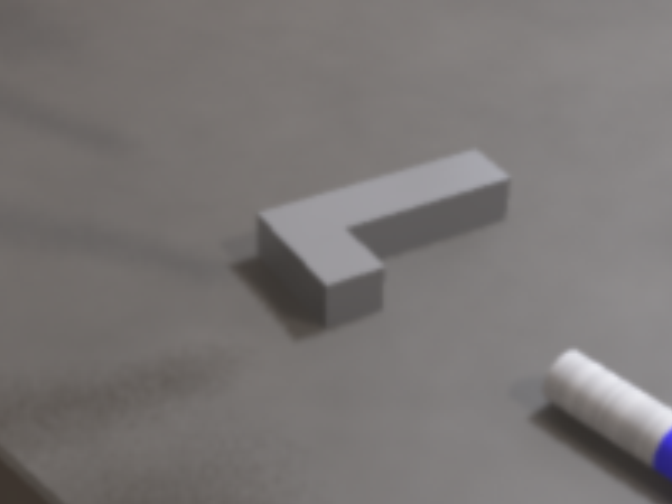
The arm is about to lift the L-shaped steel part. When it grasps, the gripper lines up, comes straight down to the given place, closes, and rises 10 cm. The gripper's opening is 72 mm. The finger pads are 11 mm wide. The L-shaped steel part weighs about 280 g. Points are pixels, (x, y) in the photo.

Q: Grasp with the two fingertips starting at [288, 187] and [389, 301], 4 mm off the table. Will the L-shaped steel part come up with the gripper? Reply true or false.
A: true
